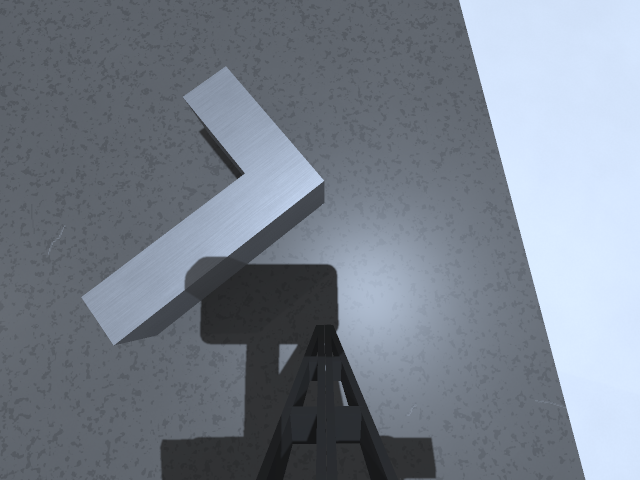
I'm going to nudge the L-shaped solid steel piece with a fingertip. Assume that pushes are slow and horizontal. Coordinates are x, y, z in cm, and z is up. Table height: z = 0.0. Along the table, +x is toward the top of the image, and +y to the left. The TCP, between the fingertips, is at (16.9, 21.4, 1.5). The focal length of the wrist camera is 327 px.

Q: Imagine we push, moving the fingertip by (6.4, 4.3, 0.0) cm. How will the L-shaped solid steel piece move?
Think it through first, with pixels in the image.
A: The push goes from (324, 330) to (231, 186).
In the image, it goes mostly up.
The center of mass is at (226, 209).
The push's line passes right of the center of mass.
Pushing up, right of the center of mass, turns it counterclockwise.
Answer: It slides, and turns counterclockwise by about 20° (seen from above).
